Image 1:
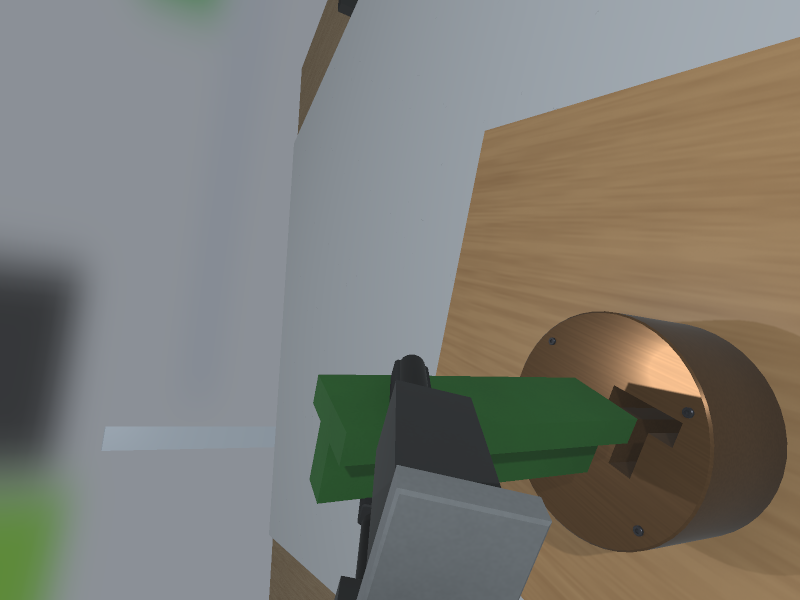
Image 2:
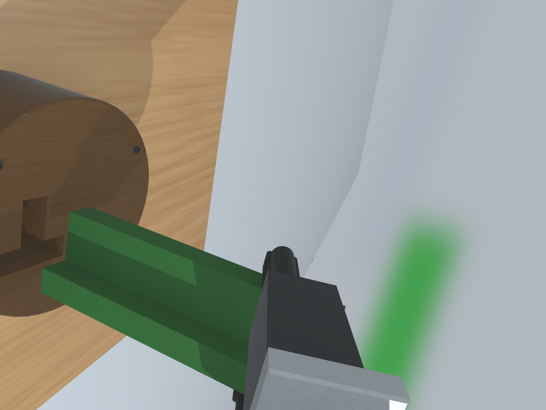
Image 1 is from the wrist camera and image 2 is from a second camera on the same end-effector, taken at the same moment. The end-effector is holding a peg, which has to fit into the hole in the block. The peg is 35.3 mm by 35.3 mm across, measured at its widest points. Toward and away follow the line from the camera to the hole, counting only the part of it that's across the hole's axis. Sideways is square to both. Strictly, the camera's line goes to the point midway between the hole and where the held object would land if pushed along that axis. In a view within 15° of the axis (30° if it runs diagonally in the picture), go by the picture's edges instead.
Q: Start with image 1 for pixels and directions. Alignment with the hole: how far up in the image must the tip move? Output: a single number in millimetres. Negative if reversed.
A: -3
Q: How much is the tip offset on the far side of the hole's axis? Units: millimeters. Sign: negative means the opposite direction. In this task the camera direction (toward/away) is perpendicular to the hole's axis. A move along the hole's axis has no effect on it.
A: 5
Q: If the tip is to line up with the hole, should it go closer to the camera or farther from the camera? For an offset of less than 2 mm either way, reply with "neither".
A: Closer
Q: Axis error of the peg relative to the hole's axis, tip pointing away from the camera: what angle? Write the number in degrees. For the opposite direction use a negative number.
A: -1
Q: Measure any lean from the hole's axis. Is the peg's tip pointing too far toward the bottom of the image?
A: No
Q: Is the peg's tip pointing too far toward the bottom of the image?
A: No
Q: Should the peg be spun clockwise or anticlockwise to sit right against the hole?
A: anticlockwise
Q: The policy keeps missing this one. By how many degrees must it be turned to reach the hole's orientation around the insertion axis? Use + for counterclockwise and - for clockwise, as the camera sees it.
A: 3°
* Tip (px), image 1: [590, 431]
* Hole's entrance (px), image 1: [632, 437]
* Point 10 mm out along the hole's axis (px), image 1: [617, 437]
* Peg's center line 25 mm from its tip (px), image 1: [549, 433]
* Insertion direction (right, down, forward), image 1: [0.89, 0.12, 0.45]
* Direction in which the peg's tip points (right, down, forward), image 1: [0.90, 0.08, 0.44]
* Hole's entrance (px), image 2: [33, 233]
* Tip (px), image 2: [76, 244]
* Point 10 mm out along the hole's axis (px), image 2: [48, 240]
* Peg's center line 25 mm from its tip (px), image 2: [118, 263]
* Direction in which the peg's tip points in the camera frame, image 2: [-0.90, -0.29, 0.32]
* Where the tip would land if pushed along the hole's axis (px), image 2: [45, 229]
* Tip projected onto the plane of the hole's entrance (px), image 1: [621, 430]
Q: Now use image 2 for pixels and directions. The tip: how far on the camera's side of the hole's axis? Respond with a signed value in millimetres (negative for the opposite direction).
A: -5
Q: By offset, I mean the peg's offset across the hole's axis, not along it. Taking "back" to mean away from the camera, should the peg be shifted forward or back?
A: forward
